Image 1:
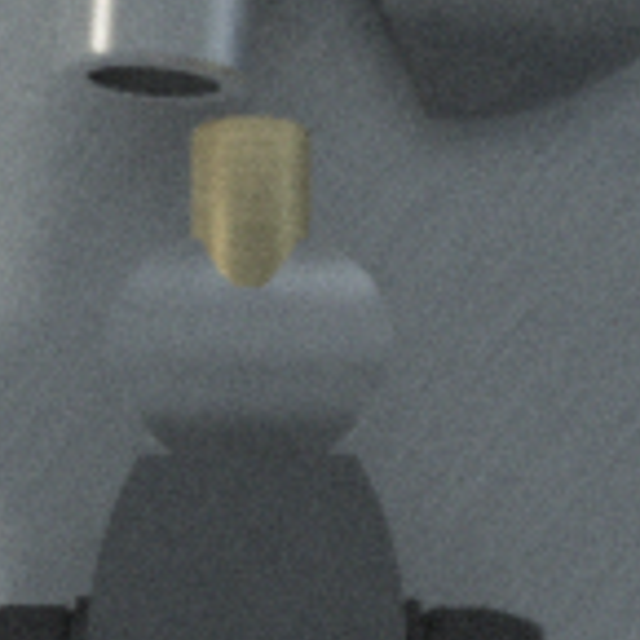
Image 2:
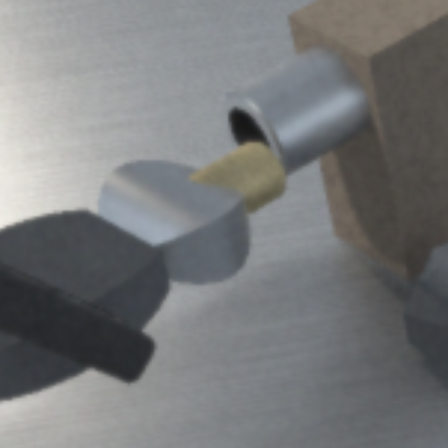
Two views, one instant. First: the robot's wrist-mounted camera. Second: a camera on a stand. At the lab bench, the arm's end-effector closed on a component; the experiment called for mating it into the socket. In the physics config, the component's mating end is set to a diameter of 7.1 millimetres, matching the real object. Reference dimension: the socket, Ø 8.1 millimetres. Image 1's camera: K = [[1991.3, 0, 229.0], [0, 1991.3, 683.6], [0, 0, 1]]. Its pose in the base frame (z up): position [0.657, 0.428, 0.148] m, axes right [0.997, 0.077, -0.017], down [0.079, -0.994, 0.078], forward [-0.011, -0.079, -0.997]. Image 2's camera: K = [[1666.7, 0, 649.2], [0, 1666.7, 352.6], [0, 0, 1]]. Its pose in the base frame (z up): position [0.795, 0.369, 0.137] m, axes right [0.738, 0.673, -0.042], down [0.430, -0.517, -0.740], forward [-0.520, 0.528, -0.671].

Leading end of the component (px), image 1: (251, 131)
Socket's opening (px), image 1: (153, 82)
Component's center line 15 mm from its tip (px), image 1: (249, 382)
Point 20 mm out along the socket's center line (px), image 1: (129, 417)
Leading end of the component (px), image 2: (266, 168)
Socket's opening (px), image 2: (250, 138)
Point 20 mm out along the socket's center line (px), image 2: (106, 219)
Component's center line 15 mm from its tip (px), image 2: (162, 228)
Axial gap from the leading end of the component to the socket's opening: 2.4 mm
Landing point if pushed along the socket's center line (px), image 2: (283, 159)
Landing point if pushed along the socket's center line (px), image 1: (254, 90)
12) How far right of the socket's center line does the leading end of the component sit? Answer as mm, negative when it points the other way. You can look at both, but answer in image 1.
+6.1
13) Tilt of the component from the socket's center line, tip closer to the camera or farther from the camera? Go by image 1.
Farther
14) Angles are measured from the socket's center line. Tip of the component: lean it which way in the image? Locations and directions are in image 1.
Right
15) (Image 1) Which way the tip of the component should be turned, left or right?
It should be turned to the right.
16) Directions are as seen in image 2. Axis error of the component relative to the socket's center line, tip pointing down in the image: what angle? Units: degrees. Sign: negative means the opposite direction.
+0.1
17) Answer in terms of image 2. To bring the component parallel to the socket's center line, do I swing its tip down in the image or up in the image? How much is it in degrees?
0.1° up
